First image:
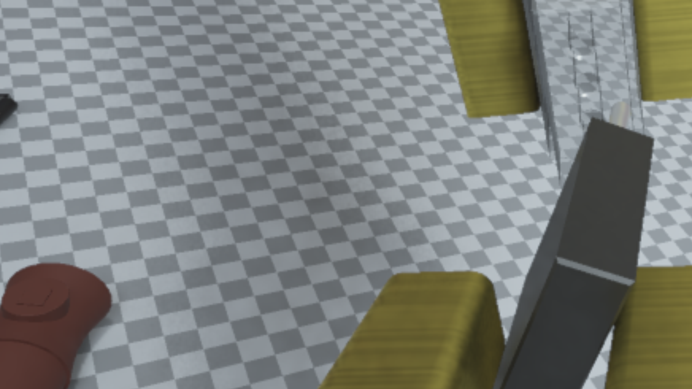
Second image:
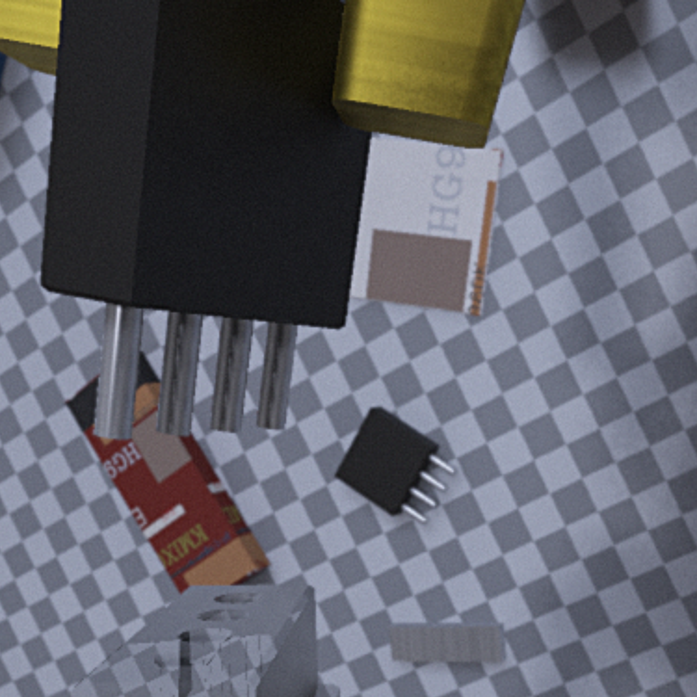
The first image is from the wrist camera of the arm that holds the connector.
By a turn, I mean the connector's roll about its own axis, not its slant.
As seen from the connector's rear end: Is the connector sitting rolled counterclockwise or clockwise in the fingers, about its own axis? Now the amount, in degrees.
Clockwise, 25 degrees
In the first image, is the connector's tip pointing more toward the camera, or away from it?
Away
